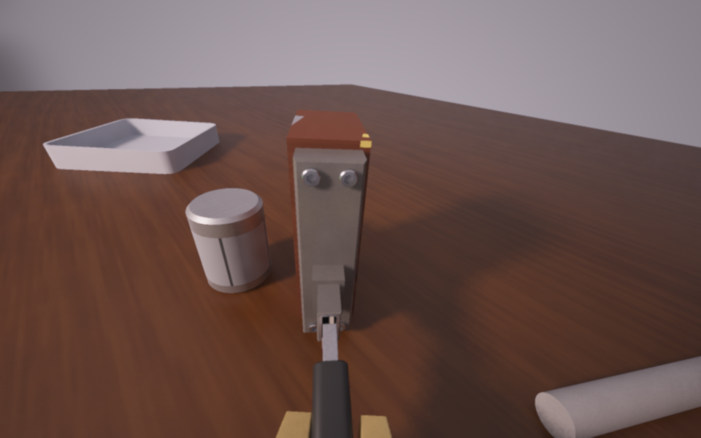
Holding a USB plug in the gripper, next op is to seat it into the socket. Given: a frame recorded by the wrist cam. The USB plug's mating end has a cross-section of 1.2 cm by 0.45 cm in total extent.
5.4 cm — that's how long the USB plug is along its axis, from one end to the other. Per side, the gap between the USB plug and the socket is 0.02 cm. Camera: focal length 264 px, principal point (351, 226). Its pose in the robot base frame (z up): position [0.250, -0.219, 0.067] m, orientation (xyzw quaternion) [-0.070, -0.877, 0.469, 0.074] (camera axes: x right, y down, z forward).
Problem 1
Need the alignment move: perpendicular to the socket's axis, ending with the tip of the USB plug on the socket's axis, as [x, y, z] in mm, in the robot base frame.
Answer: [0.1, 0.0, 0.0]

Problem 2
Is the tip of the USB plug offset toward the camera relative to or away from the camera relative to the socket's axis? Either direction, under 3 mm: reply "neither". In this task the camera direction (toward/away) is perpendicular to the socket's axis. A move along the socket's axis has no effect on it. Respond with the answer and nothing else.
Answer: neither

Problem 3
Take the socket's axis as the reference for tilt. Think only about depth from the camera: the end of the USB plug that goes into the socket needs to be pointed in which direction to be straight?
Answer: Away from the camera

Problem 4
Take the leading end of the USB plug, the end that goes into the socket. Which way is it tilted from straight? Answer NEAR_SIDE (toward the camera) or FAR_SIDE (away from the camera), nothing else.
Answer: NEAR_SIDE

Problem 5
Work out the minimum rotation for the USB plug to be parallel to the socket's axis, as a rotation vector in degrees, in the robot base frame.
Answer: [7, -1, 0]
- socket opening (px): (328, 328)
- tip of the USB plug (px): (329, 332)
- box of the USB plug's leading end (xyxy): [322, 323, 336, 341]
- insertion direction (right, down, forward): [-0.09, -0.55, 0.83]
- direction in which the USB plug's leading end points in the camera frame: [-0.09, -0.65, 0.75]
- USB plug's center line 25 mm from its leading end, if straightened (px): (331, 417)
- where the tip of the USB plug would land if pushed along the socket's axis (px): (329, 328)
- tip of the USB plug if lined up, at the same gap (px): (329, 332)
